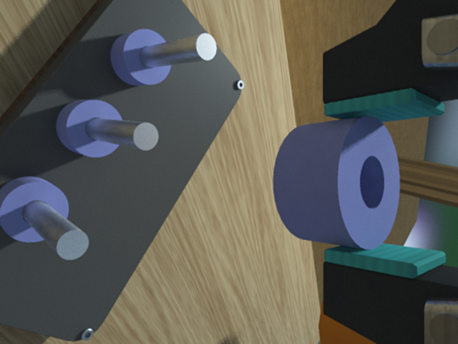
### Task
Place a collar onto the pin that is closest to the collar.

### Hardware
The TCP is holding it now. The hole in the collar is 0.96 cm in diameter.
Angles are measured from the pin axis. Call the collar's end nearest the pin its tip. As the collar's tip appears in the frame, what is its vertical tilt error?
Tip tilted down

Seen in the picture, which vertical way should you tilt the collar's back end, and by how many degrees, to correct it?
Down, 9°

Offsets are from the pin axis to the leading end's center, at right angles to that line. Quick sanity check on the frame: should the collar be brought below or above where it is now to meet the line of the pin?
Above

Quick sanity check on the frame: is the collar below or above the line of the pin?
Below

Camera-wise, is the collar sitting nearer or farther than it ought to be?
farther

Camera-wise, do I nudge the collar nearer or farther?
nearer
